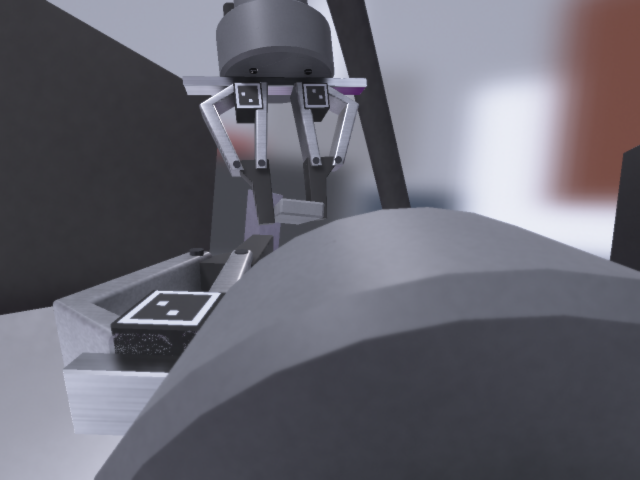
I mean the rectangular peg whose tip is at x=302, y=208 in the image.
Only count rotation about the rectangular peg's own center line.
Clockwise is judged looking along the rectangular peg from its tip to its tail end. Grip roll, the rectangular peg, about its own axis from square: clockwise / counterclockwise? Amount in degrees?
clockwise, 10 degrees
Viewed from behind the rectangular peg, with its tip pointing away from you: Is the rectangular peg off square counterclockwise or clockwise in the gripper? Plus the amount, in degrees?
counterclockwise, 10 degrees
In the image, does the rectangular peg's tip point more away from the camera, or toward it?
toward
